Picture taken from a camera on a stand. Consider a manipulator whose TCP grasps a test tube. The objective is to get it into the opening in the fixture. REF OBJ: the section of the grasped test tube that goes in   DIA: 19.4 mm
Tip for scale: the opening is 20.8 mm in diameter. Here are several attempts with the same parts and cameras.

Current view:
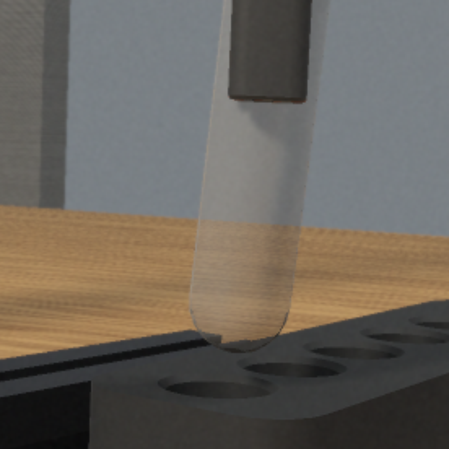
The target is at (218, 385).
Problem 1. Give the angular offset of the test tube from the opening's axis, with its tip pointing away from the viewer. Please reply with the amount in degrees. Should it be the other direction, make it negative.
+3.6

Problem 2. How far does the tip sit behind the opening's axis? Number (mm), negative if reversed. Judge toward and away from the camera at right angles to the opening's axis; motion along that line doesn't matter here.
0.0

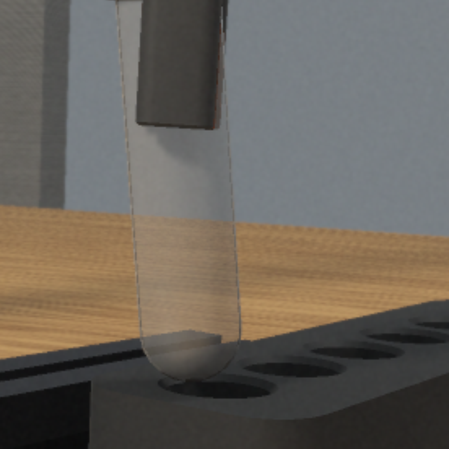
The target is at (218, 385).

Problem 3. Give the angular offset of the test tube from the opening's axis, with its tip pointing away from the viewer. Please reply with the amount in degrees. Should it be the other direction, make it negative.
+0.2

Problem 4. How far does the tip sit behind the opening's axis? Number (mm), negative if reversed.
-3.5

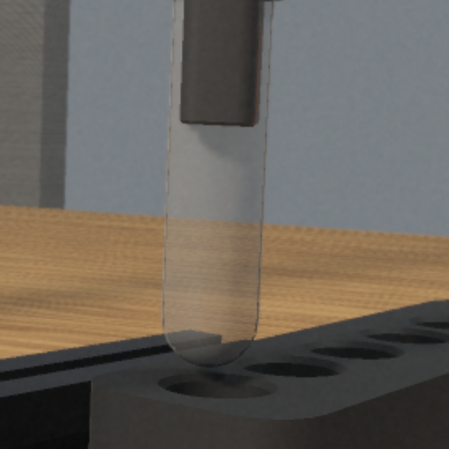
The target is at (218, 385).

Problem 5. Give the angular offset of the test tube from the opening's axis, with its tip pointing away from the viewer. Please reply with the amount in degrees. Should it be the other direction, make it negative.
+0.7

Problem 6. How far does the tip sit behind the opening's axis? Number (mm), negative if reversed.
+8.6

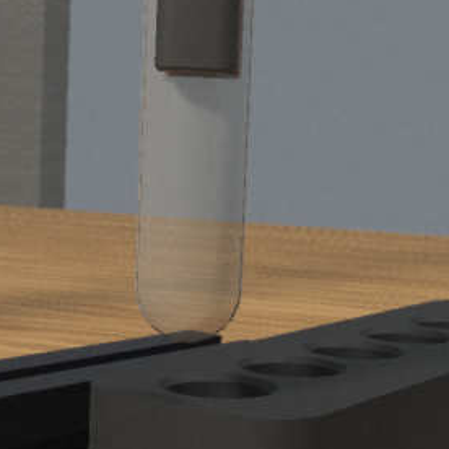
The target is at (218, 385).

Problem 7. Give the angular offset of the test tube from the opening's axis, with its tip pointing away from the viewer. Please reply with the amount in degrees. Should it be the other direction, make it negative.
-0.4

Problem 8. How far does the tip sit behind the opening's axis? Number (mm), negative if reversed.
-12.8
